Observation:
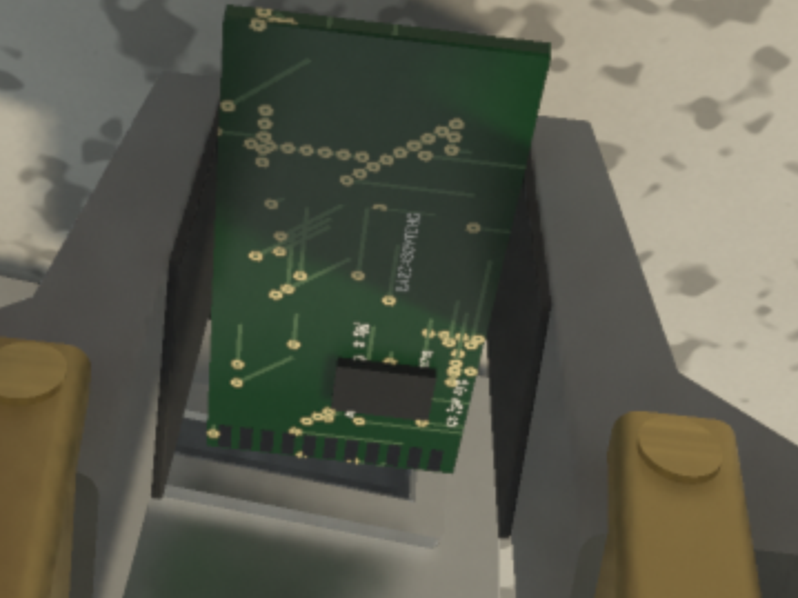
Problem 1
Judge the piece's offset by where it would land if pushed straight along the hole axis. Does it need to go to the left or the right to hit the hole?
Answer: left

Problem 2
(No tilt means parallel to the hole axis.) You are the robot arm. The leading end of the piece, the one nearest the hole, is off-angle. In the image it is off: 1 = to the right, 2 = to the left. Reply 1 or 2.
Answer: 1

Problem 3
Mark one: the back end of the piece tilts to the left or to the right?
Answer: left

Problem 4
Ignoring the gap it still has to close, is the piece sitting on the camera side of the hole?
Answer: Yes

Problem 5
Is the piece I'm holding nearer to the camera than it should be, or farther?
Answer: It's nearer than it should be.

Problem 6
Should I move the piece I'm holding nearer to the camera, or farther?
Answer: I should move it farther.
